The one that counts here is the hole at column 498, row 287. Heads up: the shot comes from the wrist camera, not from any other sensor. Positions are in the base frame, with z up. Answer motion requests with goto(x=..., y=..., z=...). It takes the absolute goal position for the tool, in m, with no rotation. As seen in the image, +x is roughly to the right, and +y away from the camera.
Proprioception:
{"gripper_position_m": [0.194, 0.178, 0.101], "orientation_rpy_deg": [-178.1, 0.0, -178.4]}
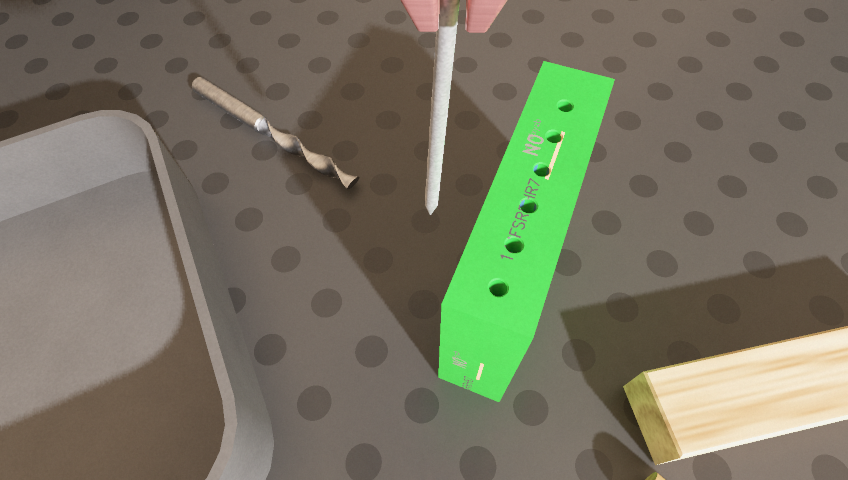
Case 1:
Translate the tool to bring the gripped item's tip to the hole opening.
goto(x=0.207, y=0.166, z=0.096)
